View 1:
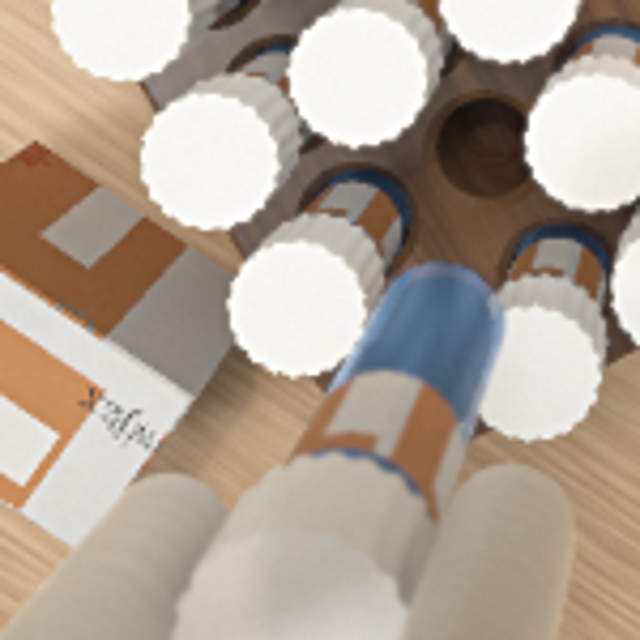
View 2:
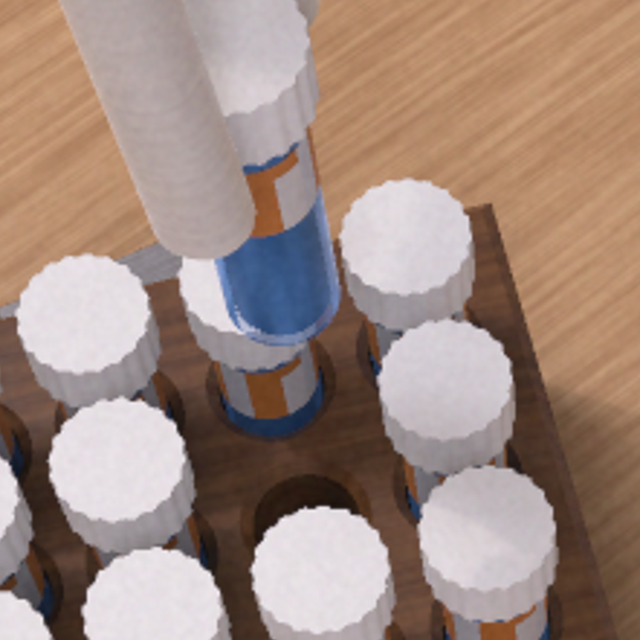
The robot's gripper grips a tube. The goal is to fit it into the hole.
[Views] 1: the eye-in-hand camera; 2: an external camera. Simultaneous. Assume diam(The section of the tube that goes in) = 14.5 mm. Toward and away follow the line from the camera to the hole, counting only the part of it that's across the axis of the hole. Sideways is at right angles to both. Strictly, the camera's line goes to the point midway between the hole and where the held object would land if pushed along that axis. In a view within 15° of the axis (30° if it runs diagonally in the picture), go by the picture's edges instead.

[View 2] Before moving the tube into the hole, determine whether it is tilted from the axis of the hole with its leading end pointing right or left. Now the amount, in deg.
0°

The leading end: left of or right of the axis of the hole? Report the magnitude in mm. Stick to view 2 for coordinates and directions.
3.6 mm right

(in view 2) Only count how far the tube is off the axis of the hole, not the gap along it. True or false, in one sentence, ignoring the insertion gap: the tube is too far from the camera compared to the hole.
True, it is too far from the camera.
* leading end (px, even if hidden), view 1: (442, 322)
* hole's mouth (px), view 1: (485, 151)
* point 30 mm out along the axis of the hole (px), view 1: (448, 219)
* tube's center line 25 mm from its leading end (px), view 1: (393, 429)
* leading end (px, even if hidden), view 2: (283, 298)
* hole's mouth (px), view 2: (305, 519)
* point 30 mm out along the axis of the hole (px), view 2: (284, 427)
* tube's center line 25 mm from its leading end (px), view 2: (261, 198)
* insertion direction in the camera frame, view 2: [-0.01, 0.37, 0.93]
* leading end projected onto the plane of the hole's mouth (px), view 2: (325, 493)
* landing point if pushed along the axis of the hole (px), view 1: (515, 162)

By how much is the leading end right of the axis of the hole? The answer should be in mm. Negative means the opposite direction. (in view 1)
4.9

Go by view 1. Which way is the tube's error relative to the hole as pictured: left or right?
Right

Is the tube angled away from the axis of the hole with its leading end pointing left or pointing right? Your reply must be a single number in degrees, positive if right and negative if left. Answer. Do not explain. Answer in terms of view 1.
0
